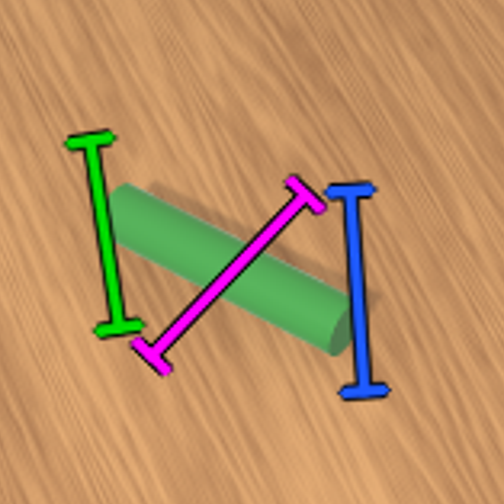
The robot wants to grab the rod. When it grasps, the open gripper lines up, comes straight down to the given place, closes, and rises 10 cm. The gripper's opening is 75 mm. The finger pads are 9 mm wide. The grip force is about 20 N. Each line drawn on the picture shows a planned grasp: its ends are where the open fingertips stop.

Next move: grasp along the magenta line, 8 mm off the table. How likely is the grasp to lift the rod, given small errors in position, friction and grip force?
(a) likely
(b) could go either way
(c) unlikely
a
